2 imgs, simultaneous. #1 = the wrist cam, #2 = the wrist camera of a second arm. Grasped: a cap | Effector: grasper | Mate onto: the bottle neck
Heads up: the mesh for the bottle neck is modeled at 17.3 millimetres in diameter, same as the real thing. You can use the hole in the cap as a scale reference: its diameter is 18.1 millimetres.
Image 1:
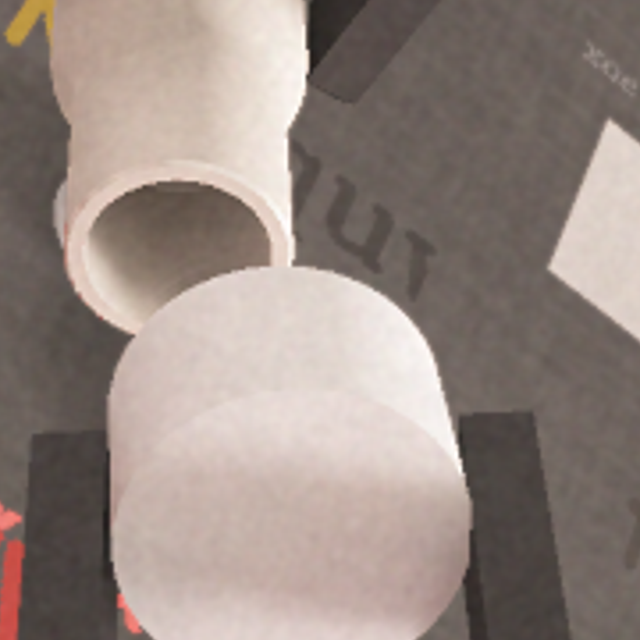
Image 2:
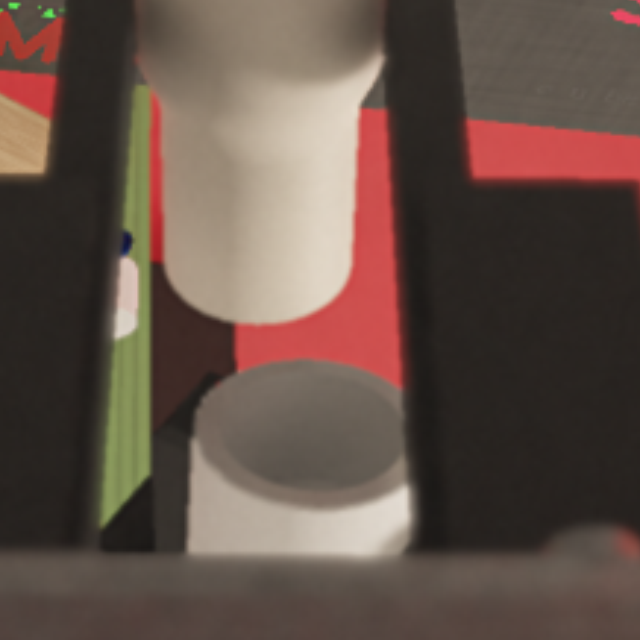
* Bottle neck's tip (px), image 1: (178, 256)
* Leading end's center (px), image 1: (275, 410)
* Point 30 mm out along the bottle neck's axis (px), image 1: (177, 539)
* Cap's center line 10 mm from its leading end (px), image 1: (286, 491)
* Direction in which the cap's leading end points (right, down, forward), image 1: [-0.11, -0.55, 0.83]
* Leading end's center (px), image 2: (313, 428)
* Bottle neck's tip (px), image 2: (257, 259)
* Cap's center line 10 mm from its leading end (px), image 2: (306, 510)
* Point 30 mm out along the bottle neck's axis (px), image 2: (255, 479)
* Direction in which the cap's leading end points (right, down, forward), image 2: [0.06, -0.91, -0.40]
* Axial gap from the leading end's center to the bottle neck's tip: 0.018 m
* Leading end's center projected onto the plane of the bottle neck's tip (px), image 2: (317, 290)
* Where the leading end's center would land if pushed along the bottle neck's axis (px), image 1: (268, 248)

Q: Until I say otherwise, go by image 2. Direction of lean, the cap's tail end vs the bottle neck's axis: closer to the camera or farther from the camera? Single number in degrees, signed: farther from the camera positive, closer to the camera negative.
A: -10

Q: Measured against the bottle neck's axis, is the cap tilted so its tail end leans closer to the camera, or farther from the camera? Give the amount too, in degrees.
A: 10° closer

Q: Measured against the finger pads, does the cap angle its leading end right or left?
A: Left

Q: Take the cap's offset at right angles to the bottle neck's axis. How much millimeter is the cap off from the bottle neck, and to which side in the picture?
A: 6 mm to the right

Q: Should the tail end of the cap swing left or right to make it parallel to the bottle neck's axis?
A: Right

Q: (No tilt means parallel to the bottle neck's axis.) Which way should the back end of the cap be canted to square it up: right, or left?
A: It should be canted right.

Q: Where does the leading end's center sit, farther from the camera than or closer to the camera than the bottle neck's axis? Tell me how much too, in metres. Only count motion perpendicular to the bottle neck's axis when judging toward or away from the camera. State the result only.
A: 0.004 m closer

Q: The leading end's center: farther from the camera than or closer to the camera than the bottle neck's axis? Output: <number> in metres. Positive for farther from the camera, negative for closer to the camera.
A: -0.004

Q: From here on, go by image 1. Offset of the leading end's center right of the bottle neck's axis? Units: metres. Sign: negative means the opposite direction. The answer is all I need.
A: 0.007

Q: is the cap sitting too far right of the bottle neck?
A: yes
